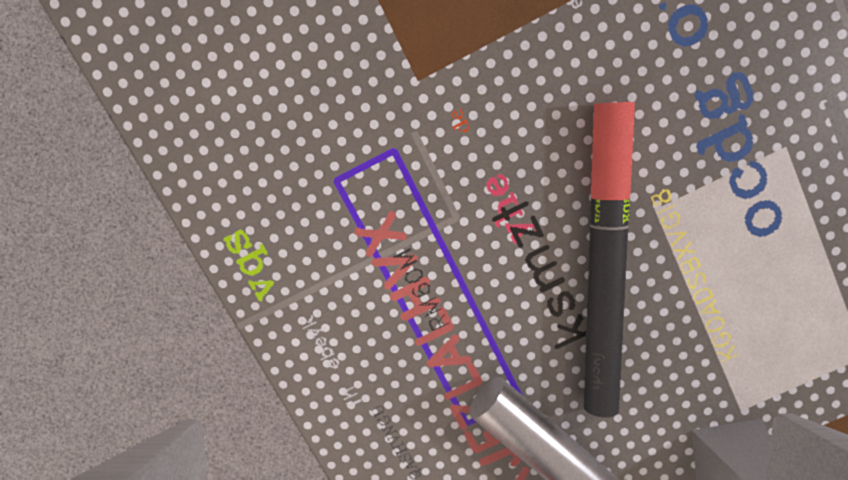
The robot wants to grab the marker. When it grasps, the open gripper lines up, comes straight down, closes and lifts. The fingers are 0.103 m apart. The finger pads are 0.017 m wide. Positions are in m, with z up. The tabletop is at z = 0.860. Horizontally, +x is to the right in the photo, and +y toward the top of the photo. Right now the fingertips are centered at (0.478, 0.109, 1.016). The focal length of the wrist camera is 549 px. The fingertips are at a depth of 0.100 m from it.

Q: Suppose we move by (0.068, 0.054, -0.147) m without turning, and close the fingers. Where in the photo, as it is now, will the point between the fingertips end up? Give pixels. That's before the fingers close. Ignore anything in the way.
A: (613, 140)

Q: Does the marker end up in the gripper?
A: Yes.
